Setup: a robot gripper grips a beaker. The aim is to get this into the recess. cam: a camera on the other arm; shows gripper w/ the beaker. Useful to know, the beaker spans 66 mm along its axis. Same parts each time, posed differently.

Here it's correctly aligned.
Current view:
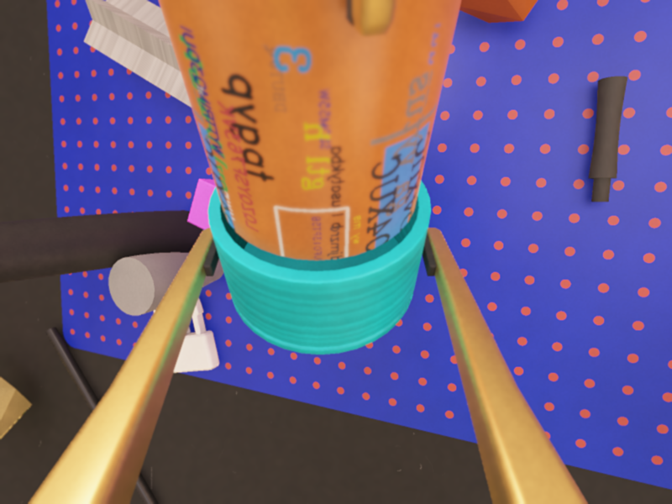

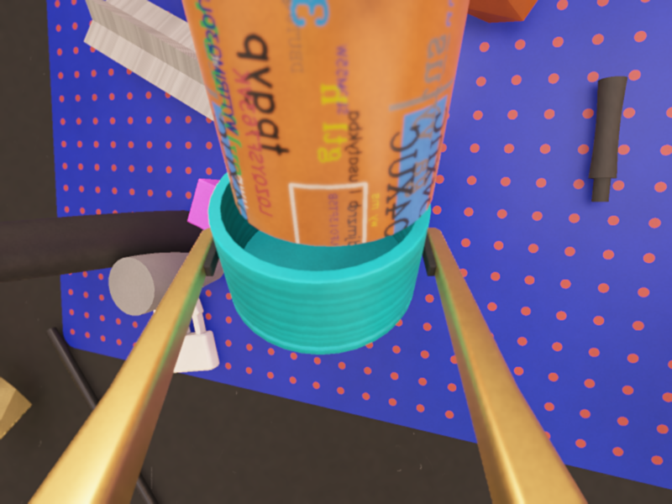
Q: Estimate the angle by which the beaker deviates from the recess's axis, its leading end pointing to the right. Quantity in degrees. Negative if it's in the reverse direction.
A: 1

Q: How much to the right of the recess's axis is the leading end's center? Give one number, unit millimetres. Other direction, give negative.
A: 4

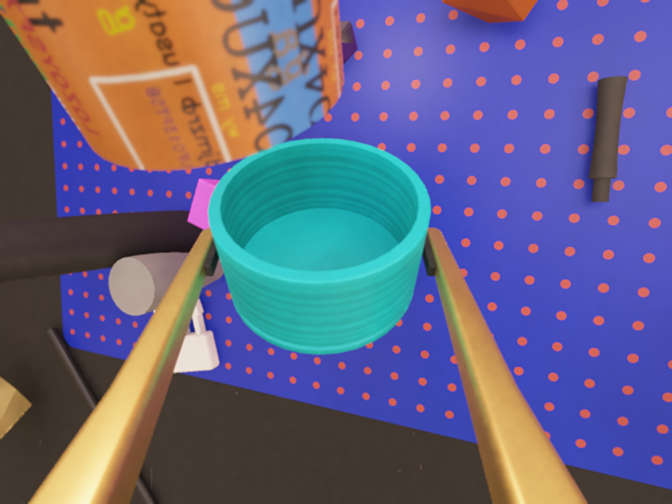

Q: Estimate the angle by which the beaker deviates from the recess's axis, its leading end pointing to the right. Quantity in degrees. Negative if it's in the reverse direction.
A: 7

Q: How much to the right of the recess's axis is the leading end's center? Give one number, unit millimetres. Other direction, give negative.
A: -20

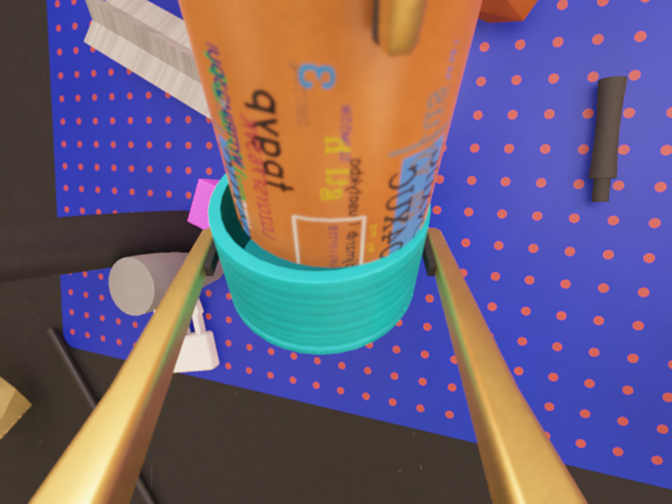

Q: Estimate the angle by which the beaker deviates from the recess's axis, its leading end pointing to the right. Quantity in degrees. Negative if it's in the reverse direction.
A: 0

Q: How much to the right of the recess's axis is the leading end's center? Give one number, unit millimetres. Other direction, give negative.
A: 3

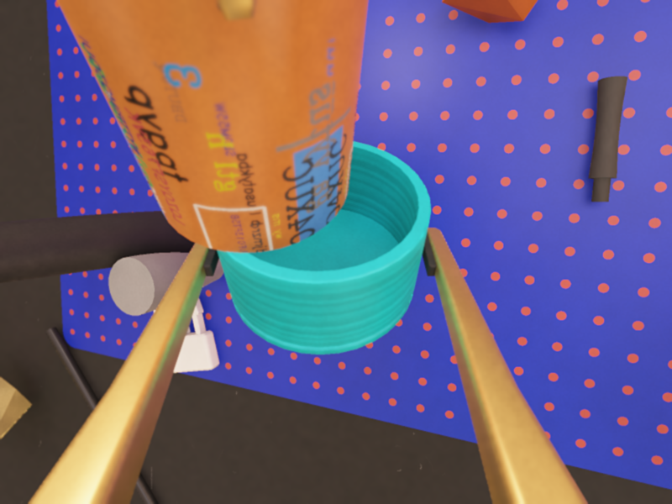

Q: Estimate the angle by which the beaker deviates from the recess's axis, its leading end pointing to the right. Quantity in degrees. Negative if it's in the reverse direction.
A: -1

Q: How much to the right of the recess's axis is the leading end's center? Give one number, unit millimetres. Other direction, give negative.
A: -16

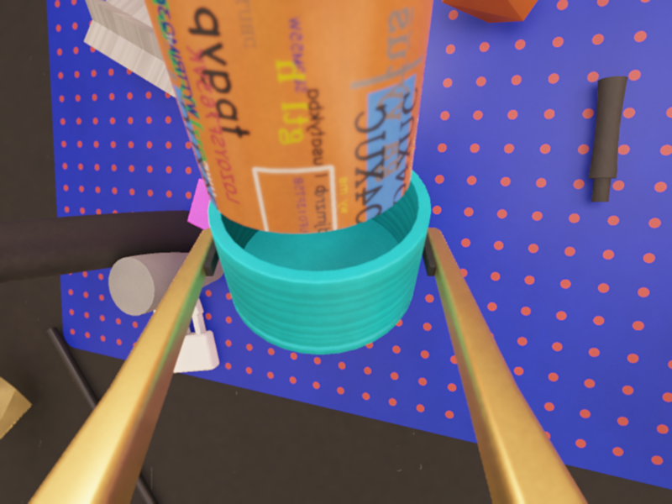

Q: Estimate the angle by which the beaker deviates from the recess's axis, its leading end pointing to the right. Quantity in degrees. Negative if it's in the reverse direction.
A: 2

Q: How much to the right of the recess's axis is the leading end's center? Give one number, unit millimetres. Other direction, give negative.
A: -2

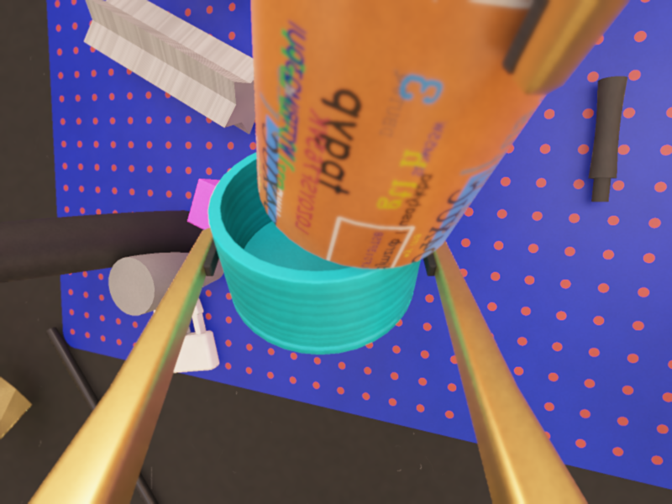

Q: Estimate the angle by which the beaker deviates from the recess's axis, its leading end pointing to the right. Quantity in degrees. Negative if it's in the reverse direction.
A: -9

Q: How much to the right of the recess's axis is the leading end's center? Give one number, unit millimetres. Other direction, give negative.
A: 10

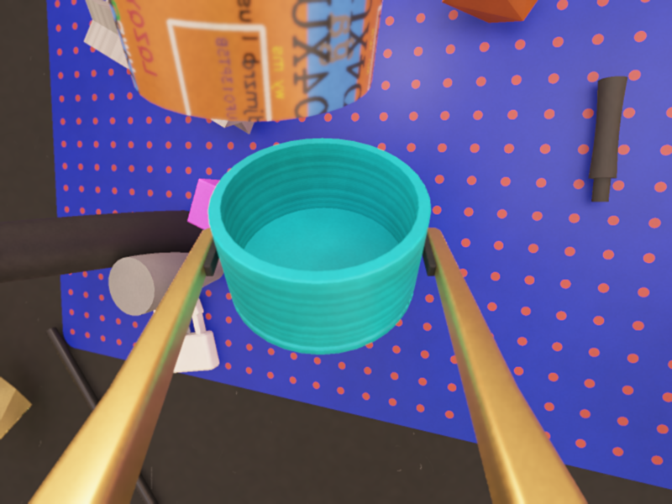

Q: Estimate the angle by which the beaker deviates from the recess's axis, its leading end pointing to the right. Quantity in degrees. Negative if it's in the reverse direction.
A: -3

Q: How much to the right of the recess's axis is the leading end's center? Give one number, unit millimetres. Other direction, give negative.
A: -12
